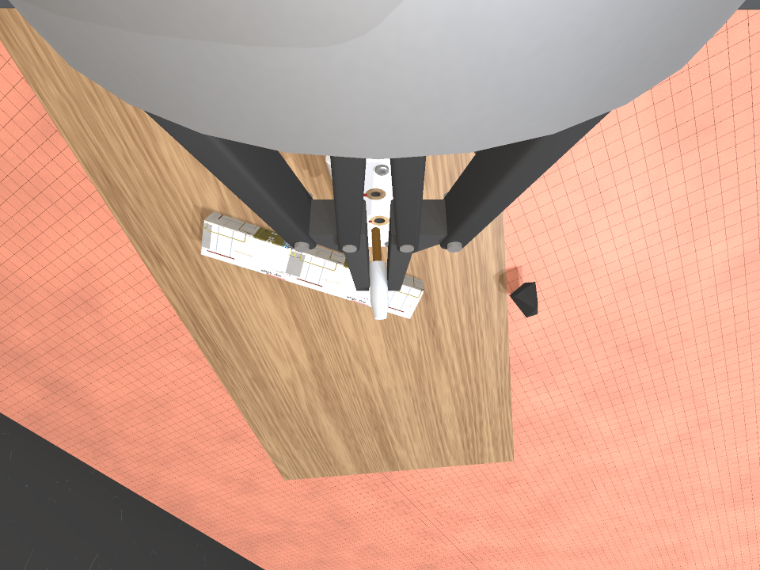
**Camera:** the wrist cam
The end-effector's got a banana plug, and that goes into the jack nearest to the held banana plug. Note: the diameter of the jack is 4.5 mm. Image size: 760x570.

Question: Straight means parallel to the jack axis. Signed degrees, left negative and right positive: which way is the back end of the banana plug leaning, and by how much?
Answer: +3°

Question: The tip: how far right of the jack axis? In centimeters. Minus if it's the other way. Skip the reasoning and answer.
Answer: 0.00

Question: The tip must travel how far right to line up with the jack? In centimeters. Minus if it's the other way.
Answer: 0.00

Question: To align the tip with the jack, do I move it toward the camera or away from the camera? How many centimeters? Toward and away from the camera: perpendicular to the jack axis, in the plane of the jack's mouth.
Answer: toward, 0.21 cm

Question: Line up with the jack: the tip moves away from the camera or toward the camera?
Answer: toward
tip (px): (375, 228)
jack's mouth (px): (375, 194)
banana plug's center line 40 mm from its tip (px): (380, 311)
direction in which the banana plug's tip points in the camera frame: [-0.05, -0.94, 0.34]
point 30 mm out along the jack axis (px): (375, 252)
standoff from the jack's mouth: 1.72 cm
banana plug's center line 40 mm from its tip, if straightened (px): (375, 312)
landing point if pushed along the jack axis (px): (375, 196)
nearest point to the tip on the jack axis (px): (375, 226)
